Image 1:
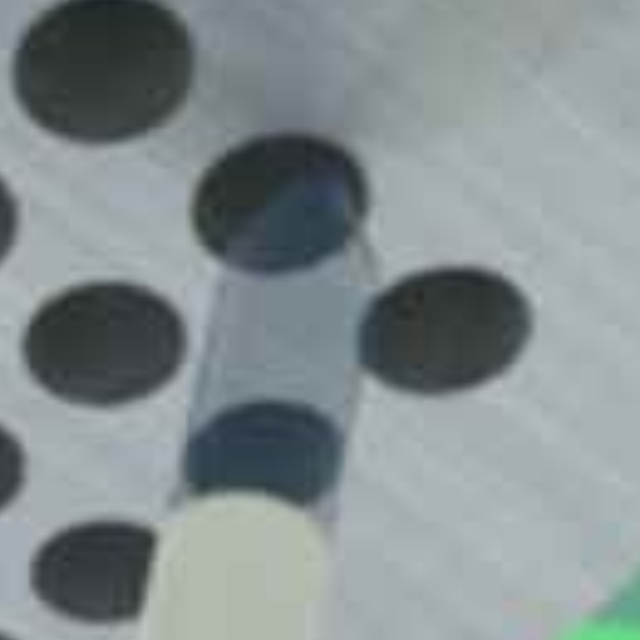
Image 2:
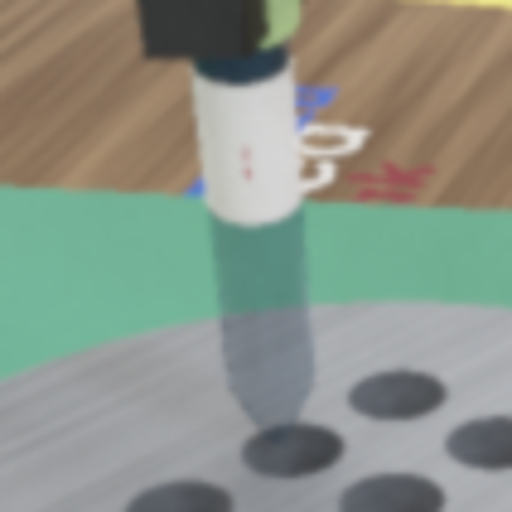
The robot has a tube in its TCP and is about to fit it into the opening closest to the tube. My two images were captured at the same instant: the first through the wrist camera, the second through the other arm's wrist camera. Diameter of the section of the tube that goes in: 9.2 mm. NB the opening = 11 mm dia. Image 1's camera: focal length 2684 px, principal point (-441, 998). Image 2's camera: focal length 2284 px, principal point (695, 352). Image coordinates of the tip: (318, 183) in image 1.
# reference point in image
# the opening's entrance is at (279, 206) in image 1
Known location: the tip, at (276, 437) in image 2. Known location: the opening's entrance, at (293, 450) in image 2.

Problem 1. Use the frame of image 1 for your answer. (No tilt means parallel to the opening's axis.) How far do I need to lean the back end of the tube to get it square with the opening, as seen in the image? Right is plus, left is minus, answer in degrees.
9°
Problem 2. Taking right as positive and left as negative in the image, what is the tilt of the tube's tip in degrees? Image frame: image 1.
9°
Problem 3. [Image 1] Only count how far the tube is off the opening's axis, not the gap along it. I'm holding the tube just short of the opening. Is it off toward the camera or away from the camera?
It's off toward the camera.
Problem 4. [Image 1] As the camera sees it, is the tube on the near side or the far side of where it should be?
the near side
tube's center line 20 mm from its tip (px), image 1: (272, 411)
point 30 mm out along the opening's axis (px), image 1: (291, 552)
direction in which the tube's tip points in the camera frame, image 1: [0.28, -0.82, 0.51]
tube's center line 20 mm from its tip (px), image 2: (262, 287)
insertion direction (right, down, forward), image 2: [-0.01, 0.87, 0.49]
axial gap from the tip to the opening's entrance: 0.3 mm
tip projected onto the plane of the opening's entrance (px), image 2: (277, 439)
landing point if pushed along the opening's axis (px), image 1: (318, 179)
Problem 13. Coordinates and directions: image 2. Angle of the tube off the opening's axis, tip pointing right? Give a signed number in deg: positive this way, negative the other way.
0
